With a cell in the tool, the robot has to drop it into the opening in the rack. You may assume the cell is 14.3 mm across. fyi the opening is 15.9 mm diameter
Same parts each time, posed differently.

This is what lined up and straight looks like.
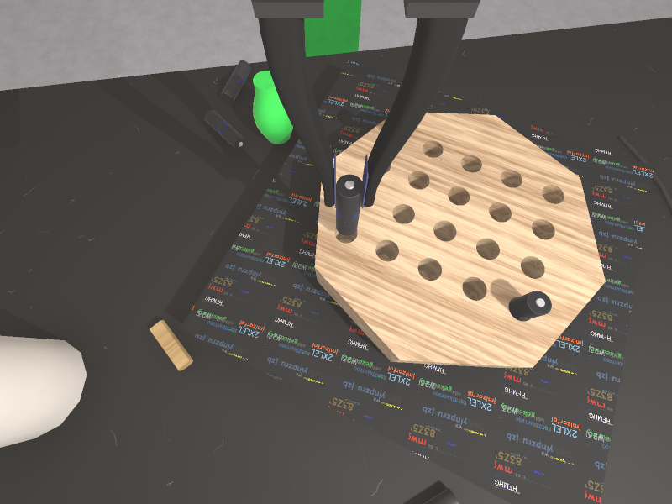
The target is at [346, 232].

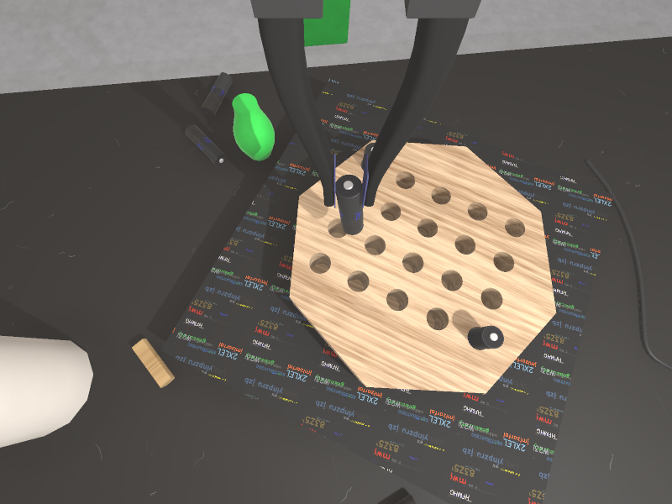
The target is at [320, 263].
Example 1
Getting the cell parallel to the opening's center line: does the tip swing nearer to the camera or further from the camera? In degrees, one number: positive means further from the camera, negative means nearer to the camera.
1
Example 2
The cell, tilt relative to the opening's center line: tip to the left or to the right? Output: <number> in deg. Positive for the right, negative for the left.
8

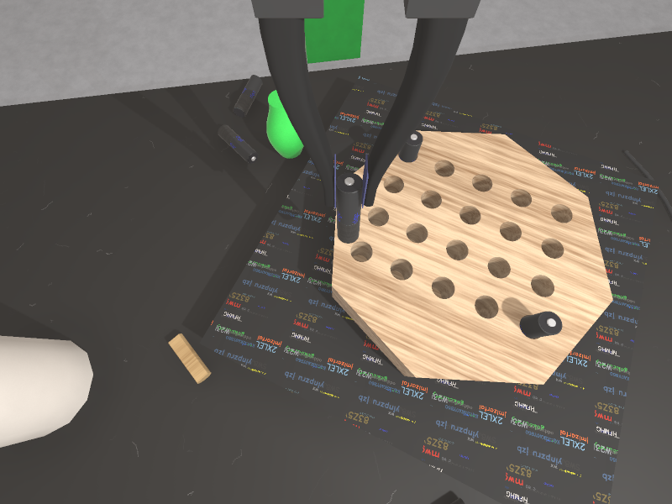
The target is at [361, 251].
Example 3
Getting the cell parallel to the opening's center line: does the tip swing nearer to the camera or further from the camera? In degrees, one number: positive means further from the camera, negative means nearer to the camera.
10
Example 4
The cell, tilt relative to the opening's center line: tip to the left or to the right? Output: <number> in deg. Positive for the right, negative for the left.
3

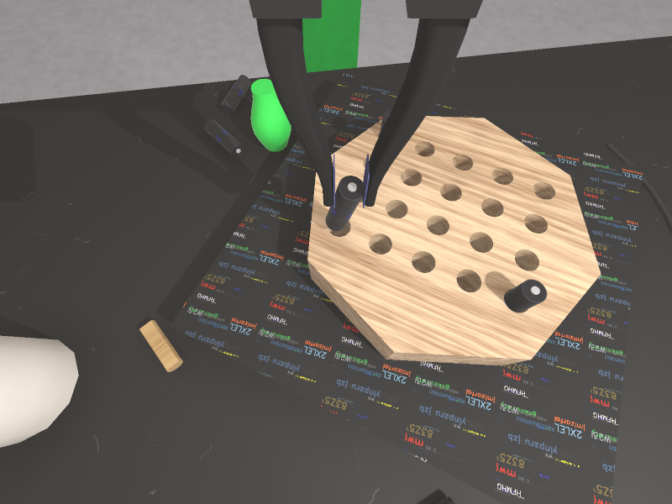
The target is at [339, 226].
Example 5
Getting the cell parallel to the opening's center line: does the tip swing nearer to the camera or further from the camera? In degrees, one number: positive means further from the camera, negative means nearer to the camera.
-10
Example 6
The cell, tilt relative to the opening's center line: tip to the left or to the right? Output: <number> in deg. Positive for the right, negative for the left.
-10
